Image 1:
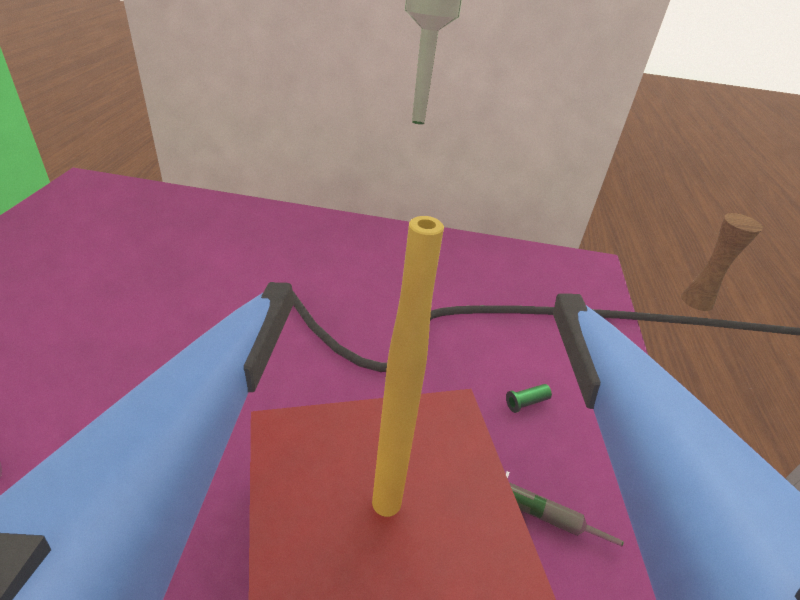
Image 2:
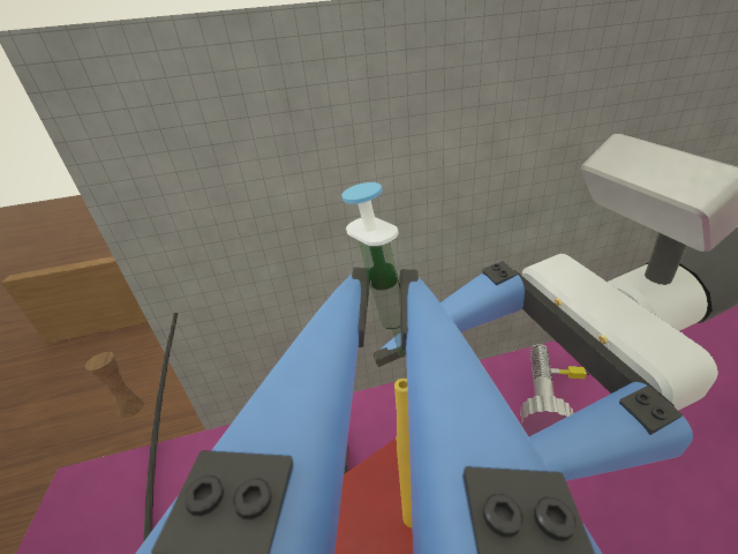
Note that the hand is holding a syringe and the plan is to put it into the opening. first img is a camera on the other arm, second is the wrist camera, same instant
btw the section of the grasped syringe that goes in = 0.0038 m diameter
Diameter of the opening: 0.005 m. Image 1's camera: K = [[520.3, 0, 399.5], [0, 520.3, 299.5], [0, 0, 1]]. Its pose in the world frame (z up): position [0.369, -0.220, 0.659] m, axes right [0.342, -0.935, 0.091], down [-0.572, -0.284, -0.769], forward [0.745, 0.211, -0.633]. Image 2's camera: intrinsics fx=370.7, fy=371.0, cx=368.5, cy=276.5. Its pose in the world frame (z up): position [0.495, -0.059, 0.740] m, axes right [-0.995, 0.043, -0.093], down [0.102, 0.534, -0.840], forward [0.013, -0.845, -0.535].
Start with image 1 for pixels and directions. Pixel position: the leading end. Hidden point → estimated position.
(418,122)
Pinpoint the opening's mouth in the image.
(426,224)
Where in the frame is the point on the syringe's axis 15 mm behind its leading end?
(426,53)
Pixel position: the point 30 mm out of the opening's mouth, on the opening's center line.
(442,111)
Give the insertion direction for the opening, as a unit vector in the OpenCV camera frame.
[-0.09, 0.77, 0.63]
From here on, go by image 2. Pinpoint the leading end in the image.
(402,355)
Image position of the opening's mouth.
(403,384)
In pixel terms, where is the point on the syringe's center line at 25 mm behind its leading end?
(392,315)
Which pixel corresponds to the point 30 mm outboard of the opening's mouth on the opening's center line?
(400,341)
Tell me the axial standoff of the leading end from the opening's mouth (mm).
26.2
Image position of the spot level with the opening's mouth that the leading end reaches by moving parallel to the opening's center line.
(404,393)
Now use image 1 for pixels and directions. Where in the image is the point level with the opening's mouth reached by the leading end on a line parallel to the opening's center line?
(407,219)
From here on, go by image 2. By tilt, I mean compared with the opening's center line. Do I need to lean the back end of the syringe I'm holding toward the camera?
No.
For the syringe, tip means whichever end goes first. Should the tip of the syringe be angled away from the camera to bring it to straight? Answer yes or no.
no
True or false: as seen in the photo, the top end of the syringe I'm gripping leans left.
True
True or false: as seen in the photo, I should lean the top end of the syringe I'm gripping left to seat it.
False
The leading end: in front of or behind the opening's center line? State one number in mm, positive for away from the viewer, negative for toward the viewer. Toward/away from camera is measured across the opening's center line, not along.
-5.5
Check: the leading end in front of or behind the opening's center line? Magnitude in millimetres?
5.5 mm in front
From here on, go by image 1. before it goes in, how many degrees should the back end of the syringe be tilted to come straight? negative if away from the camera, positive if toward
+8°
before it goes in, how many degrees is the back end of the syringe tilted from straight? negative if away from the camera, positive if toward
-8°
